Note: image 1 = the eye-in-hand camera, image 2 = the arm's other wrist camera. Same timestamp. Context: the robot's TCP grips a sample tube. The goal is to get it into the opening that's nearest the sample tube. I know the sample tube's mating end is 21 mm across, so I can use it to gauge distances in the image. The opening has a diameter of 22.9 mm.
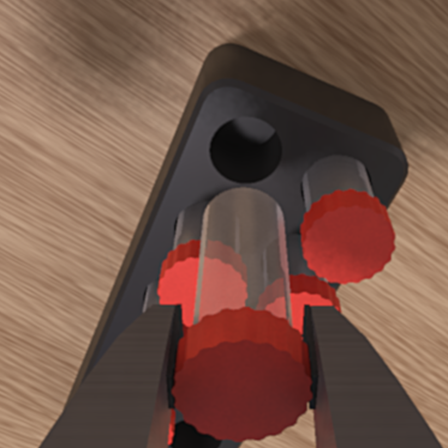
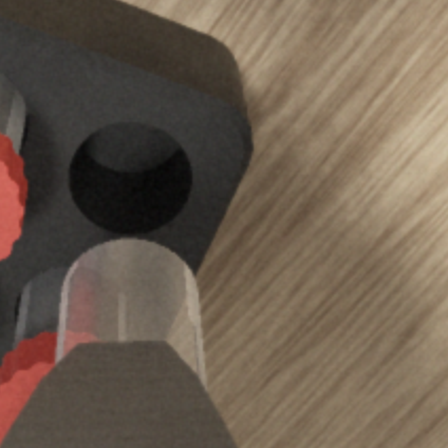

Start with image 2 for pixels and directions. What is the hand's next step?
It's lined up and straight, so push it straight in.
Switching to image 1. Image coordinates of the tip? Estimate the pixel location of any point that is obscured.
(243, 221)
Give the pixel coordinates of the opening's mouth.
(245, 151)
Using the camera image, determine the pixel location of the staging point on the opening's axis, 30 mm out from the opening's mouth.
(245, 197)
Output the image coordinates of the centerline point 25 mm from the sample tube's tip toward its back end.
(243, 275)
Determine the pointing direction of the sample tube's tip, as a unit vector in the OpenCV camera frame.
[-0.01, -0.56, 0.83]
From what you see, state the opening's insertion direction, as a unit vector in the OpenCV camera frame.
[-0.01, -0.56, 0.83]
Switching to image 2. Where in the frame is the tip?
(129, 296)
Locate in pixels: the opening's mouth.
(130, 179)
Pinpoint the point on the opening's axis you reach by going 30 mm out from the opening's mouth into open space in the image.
(130, 257)
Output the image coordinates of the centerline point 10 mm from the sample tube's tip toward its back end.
(129, 330)
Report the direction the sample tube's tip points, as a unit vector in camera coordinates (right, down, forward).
[-0.02, -0.56, 0.83]
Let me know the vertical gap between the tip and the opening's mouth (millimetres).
43
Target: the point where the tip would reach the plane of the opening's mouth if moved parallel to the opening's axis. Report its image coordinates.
(130, 177)
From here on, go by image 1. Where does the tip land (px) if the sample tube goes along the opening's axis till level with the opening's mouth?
(243, 151)
